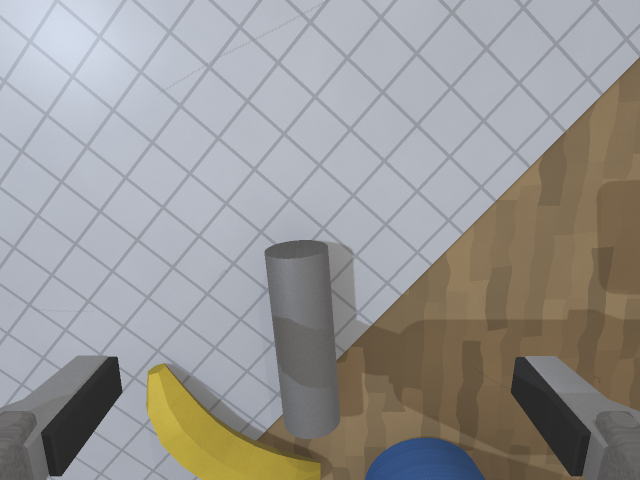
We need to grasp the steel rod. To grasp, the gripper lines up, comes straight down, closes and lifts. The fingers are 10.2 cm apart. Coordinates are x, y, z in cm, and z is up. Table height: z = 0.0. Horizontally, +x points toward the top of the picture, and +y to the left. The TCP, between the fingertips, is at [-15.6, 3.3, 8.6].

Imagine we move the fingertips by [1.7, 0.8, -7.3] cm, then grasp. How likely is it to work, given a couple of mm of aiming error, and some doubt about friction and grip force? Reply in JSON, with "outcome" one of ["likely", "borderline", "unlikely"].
{"outcome": "borderline"}

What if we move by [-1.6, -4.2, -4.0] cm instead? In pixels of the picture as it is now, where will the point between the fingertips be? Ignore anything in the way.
[434, 348]

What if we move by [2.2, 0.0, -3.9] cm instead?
[317, 249]

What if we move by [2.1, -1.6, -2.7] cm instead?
[369, 266]

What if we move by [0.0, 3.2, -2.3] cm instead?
[215, 333]

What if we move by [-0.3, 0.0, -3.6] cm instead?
[317, 321]

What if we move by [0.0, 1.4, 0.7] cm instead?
[261, 390]

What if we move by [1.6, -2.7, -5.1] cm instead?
[391, 256]
